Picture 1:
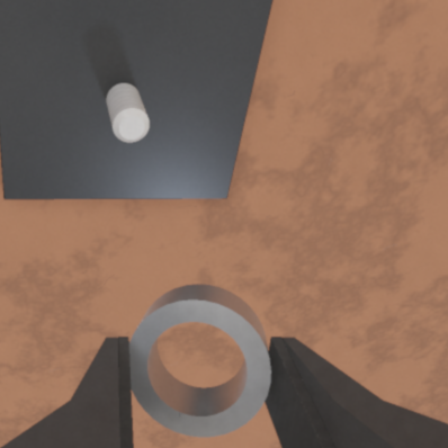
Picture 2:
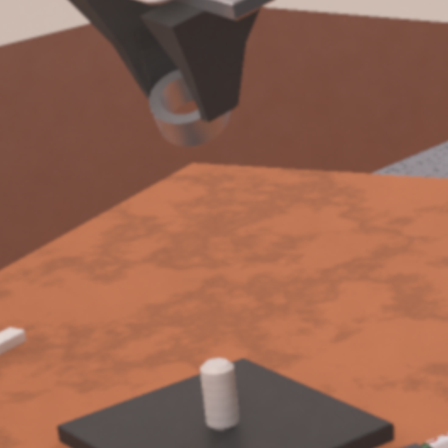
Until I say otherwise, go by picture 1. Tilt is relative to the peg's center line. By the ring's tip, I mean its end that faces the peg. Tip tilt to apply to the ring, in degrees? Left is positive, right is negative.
+10°
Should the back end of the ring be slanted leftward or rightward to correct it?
It should be slanted rightward.
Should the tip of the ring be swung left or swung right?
It should be swung left.
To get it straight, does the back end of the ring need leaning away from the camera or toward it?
Away from the camera
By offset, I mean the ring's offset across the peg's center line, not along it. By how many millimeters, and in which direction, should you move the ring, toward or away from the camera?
4 mm toward the camera
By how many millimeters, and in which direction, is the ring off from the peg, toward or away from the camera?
4 mm away from the camera
